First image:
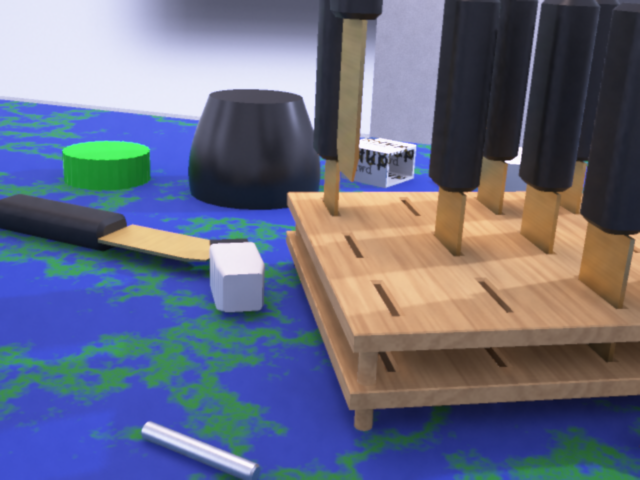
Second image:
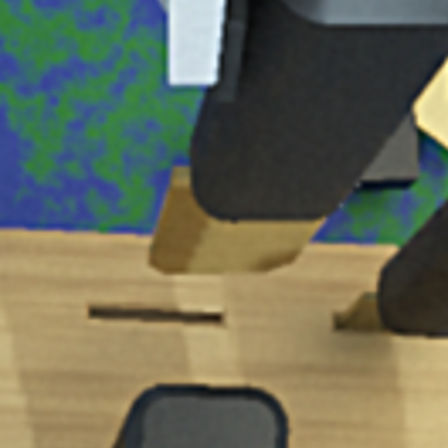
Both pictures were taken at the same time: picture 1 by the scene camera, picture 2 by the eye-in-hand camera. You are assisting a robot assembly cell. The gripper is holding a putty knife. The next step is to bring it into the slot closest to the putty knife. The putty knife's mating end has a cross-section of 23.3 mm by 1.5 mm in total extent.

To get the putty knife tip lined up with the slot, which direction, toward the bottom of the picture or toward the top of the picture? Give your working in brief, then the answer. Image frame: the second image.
Leading end at (213, 271), slot at (156, 314)
Gap along the axis ≈ 22.3 mm
Pushed straight in, it lands at (198, 302)
Its miss has a component of 13.0 px toward the top of the picture
Scale that way ≈ 5.54 px/mm
Offset = 13.0 / 5.54 = 2.3 mm
So: down
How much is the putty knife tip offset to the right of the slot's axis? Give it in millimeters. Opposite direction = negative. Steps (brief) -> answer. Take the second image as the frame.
Leading end at (213, 271), slot at (156, 314)
Gap along the axis ≈ 22.3 mm
Pushed straight in, it lands at (198, 302)
Its miss has a component of 41.9 px to the right
Scale that way ≈ 5.53 px/mm
Offset = 41.9 / 5.53 = 7.6 mm
So: 7.6
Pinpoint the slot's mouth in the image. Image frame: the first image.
(354, 244)
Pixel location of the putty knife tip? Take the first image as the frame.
(346, 175)
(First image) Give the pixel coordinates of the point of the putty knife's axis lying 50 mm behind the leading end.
(354, 22)
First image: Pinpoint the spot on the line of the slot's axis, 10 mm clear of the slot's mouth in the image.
(355, 216)
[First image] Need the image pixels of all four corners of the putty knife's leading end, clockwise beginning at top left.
(339, 169), (341, 169), (353, 181), (351, 181)
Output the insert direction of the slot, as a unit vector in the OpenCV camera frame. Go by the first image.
[-0.04, 0.94, 0.33]
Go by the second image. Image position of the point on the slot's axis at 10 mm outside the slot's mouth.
(161, 302)
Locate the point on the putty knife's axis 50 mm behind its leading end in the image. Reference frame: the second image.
(263, 174)
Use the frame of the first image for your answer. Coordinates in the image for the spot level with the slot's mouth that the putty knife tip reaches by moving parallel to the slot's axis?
(342, 237)
